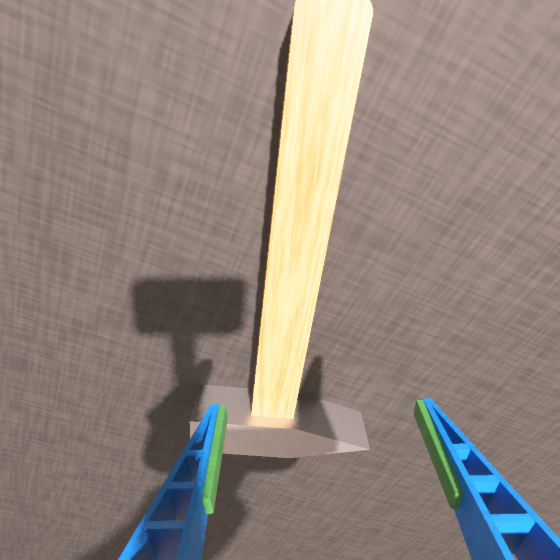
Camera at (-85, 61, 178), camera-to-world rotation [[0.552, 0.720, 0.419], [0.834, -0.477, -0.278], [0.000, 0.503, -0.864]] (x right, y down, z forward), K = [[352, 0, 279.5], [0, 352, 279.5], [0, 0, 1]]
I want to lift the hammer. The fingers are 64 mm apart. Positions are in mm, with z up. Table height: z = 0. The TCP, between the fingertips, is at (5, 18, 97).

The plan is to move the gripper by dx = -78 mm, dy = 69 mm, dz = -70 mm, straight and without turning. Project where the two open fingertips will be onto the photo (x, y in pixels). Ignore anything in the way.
(269, 64) and (444, 56)

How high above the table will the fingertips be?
26 mm

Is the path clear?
Yes.
